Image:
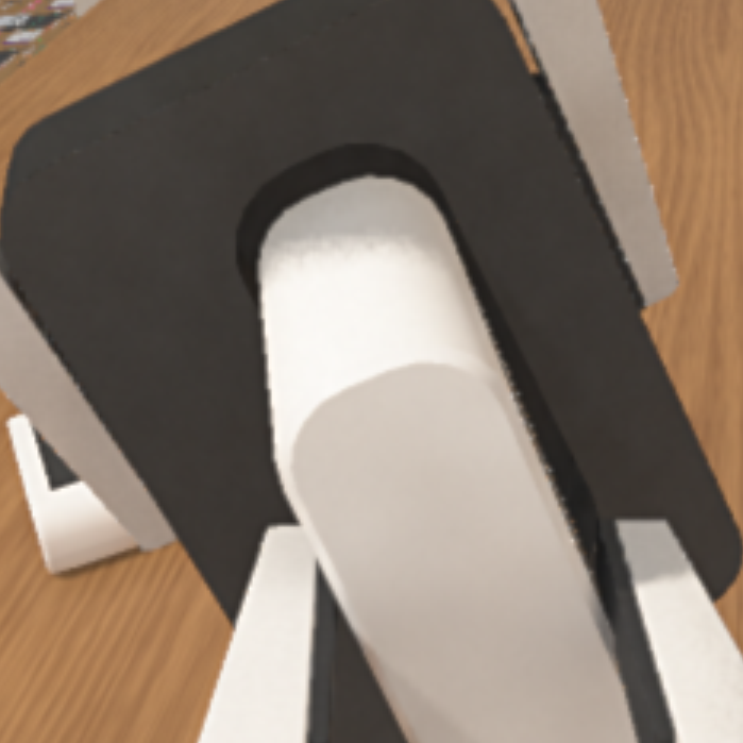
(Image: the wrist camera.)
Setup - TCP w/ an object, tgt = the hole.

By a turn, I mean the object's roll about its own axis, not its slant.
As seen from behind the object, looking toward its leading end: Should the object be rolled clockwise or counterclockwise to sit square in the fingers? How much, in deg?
clockwise, 22°
